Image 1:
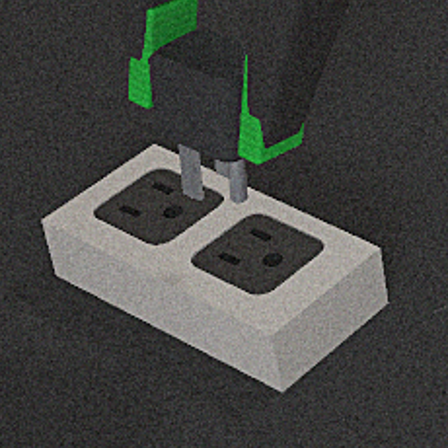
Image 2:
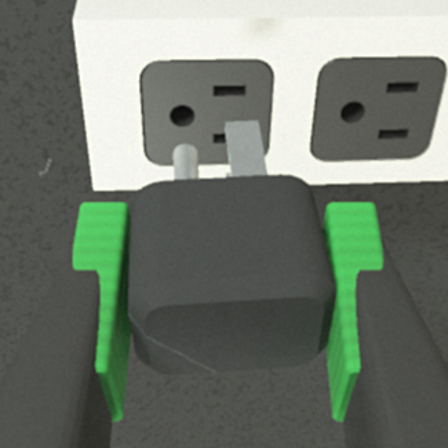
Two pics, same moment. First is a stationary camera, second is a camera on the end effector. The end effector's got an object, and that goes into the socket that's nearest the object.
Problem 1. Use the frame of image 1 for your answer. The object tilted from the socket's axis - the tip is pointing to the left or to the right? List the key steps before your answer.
Tip at (223, 192)
30 mm back along its center line: (215, 100)
If it were straight, that would be at (206, 106)
The difference has a component of 10.0 px to the right
At about 3.82 px/mm, that's 10.0 / 3.82 = 2.6 mm
Its tail end leans asin(2.6 / 30) = 5° that way, so its tip points to the left
So: left

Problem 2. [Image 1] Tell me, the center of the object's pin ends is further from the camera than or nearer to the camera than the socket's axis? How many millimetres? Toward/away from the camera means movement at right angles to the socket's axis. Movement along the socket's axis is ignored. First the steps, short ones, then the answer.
Image 1: tip at (223, 192), socket at (257, 252)
Image 2: tip at (215, 150), socket at (207, 115)
Let g be the gap along the axis, d the offset away from image 1's camera, and s the offset to the right in image 1
s ≈ -6.1 mm
In image 1 it looks 18.3 mm out along the axis: 0.78 g + 0.63 d = 18.3
In image 2 it looks 0.8 mm across the axis (right is positive): 0.72 d - 0.7 s = 0.8
Solving: g = 27.4 mm, d = -4.8 mm
So: 4.8 mm nearer

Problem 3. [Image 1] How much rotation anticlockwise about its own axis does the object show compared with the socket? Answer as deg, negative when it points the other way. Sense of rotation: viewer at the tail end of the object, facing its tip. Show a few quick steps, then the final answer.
Across its tip, its midline runs from (205, 204) to (241, 181)
Matched to the socket, that would run from (204, 204) to (242, 181)
So it's rolled about 2° anticlockwise
So: +2

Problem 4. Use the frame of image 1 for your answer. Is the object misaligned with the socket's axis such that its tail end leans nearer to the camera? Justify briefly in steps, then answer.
If it were straight, the object would be seen about 53° from end-on
It's seen about 57° from end-on
Its tail end leans 57 - 53 = 4° further from the camera, so its tip points nearer to the camera
So: no

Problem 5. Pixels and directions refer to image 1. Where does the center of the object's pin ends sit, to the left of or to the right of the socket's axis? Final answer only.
left

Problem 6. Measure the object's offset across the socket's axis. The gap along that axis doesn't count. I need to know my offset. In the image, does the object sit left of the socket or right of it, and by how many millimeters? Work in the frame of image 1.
Left of it, 6.1 mm
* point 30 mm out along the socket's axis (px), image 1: (242, 171)
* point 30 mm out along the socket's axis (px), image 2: (215, 190)
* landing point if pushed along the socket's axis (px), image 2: (207, 85)
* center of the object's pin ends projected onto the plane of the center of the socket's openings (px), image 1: (238, 267)

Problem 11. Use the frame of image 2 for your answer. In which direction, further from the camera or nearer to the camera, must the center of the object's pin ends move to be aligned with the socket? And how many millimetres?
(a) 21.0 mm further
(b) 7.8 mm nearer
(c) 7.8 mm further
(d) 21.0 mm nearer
c

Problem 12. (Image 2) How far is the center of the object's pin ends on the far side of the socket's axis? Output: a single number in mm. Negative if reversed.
-7.8
